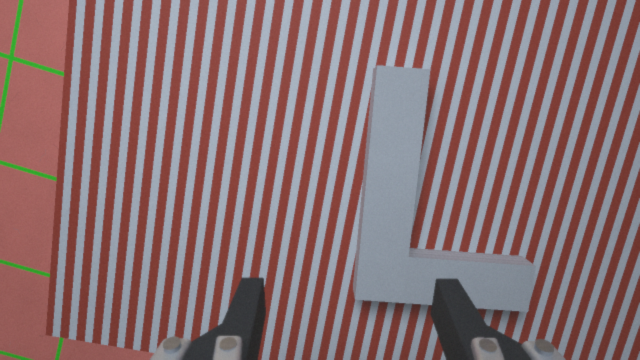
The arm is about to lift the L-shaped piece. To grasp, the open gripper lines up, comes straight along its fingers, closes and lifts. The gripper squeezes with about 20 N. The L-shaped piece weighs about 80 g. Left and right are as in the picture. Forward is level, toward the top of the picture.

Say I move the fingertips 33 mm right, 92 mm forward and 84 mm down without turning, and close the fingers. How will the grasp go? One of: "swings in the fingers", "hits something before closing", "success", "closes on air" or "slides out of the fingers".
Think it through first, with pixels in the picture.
Open fingertips: [346, 58] and [459, 59]
Their height above the table: 12 mm
Way in: clear.
The fingers overlap it by 6 mm from their tips.
Width at the pads: 27 mm
Once gripped, the pads press on it head-on.
Weight: about 80 g
Center of mass: [416, 220]
The pads can hold that.
Answer: success

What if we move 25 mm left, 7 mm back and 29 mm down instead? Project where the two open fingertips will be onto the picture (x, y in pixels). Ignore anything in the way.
[216, 281] and [355, 282]

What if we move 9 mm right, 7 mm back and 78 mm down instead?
[300, 244] and [408, 244]
